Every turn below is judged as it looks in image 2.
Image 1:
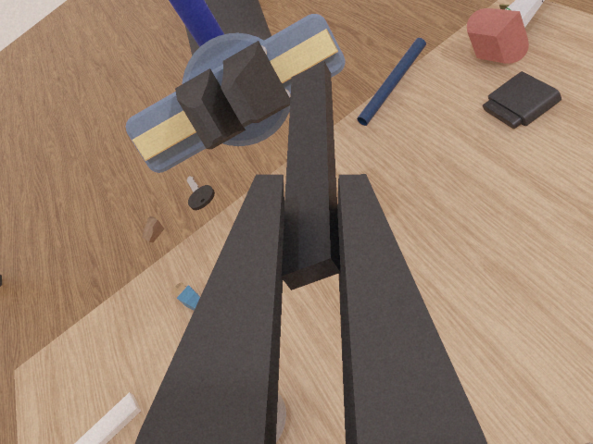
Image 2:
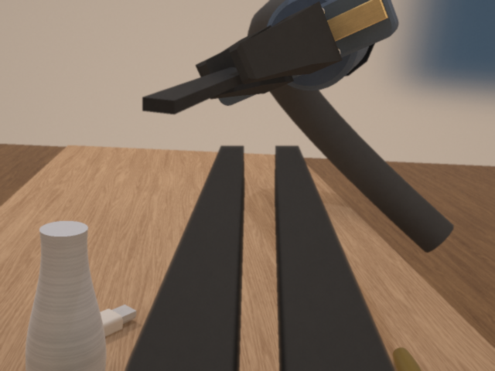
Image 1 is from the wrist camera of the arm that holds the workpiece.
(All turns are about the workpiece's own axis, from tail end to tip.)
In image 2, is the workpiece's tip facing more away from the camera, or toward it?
toward
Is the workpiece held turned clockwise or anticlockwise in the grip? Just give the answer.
clockwise
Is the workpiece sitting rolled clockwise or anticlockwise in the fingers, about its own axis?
clockwise
